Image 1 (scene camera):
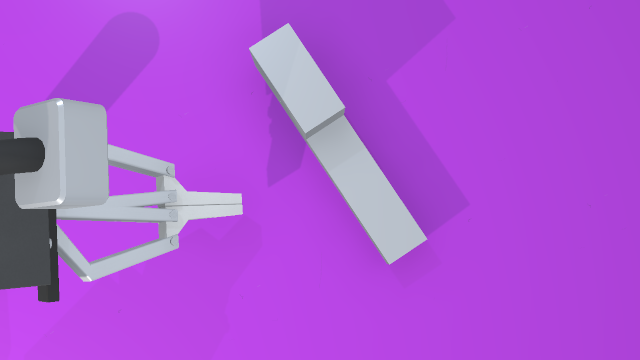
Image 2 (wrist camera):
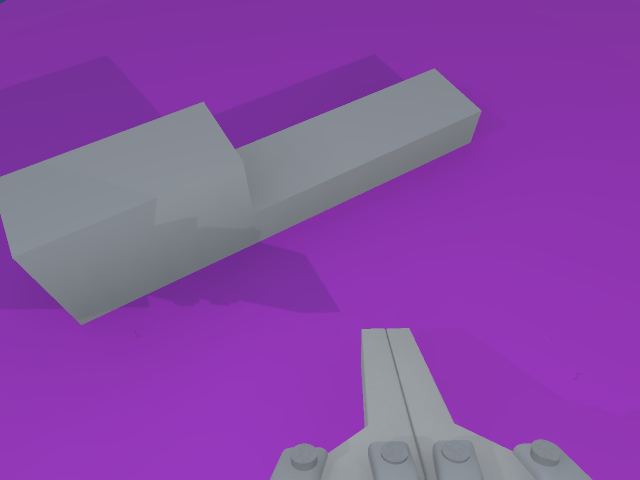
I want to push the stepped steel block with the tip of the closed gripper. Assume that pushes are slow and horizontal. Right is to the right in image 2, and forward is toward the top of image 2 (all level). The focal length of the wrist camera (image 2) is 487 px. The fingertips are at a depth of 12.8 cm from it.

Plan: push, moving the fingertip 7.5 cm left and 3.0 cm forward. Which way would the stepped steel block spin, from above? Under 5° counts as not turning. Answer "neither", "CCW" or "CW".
CW

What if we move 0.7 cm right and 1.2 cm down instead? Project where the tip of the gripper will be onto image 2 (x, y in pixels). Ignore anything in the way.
(405, 362)

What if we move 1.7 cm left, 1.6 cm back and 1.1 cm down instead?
(319, 419)

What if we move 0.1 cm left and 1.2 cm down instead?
(377, 361)
